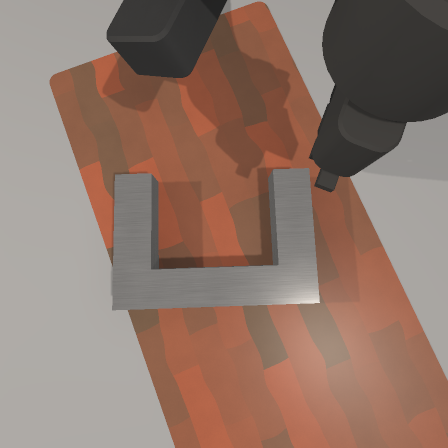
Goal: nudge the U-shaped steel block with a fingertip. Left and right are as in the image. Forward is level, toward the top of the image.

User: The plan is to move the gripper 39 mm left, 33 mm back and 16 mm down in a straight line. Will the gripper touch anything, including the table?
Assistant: Yes
